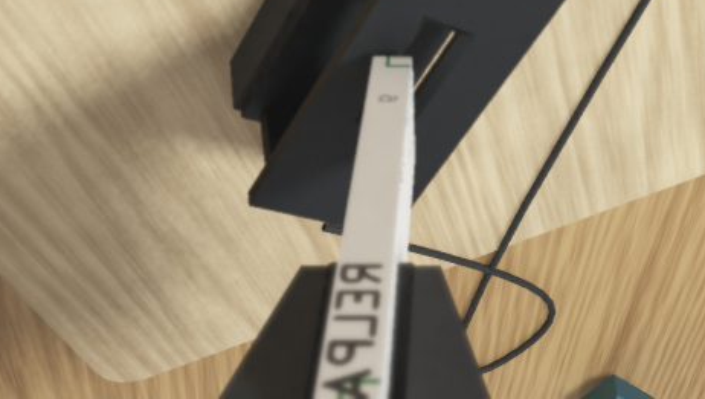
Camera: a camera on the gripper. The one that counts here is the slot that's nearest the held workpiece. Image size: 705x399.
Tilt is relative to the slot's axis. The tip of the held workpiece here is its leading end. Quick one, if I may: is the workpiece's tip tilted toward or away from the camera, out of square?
Away
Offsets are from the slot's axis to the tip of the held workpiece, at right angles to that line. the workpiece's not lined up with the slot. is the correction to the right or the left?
to the right
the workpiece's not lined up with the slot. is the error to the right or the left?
to the left
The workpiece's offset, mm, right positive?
-5.1 mm
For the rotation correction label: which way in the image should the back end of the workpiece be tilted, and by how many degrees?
Right, 12°
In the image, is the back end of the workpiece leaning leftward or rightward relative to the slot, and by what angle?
Leftward, 12°
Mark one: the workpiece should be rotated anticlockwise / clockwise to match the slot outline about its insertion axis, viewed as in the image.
clockwise
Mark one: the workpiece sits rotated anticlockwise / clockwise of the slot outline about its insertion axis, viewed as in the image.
anticlockwise
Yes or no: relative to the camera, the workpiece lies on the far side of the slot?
Yes
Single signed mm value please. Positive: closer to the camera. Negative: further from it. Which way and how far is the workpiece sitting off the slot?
-1.1
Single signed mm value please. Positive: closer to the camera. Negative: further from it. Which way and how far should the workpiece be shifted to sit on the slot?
1.1
